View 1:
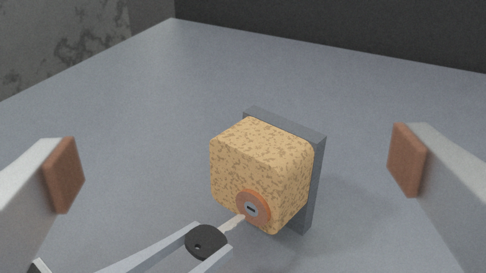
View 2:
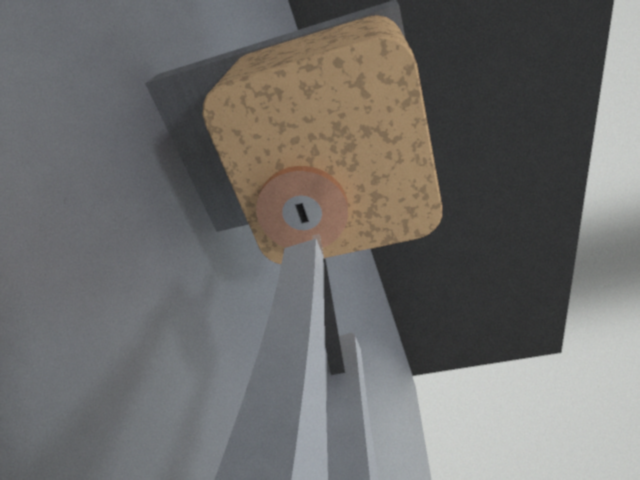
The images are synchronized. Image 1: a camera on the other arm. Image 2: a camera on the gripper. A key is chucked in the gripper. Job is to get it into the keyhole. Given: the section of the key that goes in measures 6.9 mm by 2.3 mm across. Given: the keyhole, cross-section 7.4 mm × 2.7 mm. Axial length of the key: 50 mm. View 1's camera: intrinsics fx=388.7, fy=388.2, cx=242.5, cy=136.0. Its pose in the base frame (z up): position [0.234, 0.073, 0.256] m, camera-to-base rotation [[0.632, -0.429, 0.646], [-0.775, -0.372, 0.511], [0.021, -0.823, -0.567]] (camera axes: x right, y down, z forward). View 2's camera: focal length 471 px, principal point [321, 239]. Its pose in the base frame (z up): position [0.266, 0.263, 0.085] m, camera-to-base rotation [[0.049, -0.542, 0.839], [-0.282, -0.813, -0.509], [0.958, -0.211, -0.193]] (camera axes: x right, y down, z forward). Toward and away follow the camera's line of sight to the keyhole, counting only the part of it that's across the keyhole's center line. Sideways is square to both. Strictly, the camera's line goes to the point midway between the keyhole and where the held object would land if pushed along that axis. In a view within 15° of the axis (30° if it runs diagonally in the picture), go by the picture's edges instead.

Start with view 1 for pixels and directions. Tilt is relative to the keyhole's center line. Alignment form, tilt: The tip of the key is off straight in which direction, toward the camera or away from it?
The tip is off straight by 6° away from the camera.

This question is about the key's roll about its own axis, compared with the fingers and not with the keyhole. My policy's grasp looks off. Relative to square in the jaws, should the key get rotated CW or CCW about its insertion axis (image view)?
CCW

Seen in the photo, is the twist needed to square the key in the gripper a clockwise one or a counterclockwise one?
It's a counterclockwise twist.

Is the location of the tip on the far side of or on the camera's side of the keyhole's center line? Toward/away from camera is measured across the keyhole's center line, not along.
camera's side

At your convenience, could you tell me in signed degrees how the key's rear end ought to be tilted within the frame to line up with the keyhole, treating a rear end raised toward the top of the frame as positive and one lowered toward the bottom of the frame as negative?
-6°

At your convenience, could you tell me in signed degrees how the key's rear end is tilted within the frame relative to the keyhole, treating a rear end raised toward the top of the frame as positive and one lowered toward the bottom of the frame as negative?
+6°

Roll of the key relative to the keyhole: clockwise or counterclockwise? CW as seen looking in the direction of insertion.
clockwise

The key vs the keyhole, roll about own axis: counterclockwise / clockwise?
clockwise
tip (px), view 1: [244, 216]
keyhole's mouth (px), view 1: [251, 209]
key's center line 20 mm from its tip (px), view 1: [224, 229]
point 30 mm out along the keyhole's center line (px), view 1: [223, 233]
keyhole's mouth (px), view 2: [302, 213]
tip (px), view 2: [317, 239]
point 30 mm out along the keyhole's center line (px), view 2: [292, 268]
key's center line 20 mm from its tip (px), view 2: [322, 275]
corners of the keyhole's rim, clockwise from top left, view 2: [294, 204], [302, 202], [309, 221], [301, 223]
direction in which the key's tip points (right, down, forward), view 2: [-0.08, -0.48, 0.87]
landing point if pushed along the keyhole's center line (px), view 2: [319, 218]
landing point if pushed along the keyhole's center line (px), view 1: [255, 206]
